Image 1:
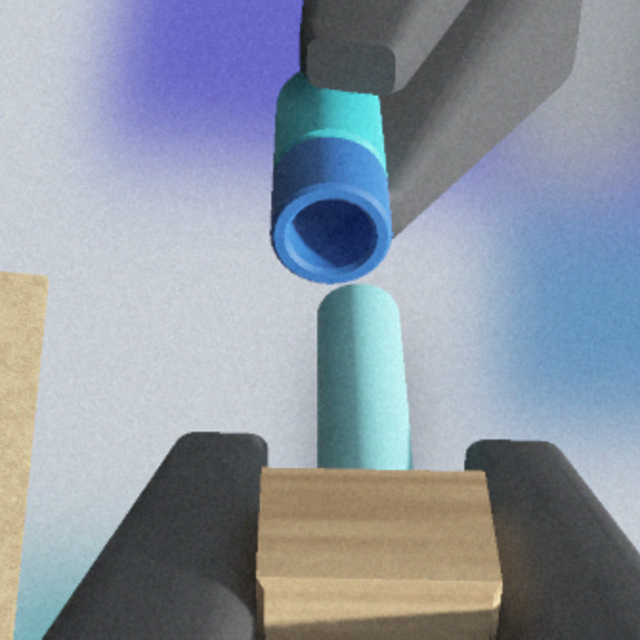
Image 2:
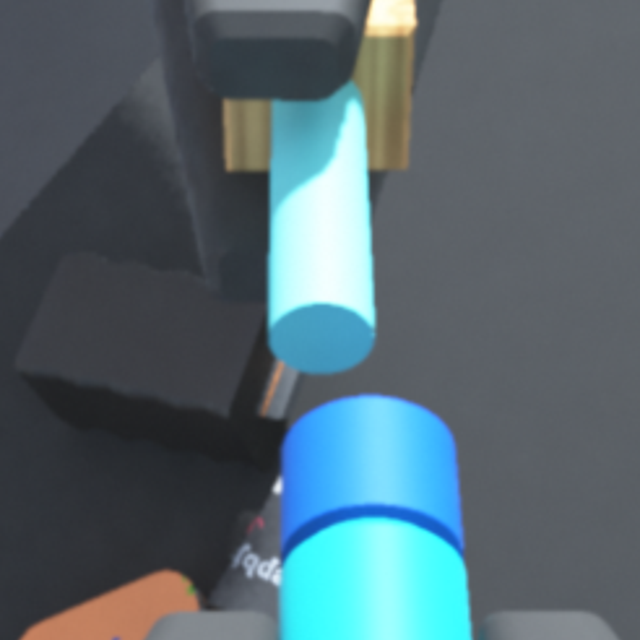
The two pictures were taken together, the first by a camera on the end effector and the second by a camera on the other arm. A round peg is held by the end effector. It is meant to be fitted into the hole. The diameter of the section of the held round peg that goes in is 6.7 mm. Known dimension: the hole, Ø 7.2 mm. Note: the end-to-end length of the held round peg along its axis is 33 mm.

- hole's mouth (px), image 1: x=330, y=237
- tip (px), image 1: x=357, y=316
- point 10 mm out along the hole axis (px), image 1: x=332, y=310
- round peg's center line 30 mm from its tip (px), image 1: x=373, y=629
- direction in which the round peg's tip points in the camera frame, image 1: [0.03, -0.46, 0.89]
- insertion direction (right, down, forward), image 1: [0.02, -0.45, 0.89]
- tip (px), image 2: x=321, y=338
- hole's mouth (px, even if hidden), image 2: x=368, y=449
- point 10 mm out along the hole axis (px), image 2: x=364, y=328
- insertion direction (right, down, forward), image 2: [0.00, 0.64, -0.77]
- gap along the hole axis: 7.2 mm
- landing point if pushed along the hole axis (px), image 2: x=322, y=426
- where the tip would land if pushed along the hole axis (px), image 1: x=355, y=264
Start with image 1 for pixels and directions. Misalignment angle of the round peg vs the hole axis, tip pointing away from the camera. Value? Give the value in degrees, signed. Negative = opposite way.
0
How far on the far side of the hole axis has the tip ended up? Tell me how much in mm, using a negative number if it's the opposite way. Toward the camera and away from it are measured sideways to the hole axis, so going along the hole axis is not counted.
2.9
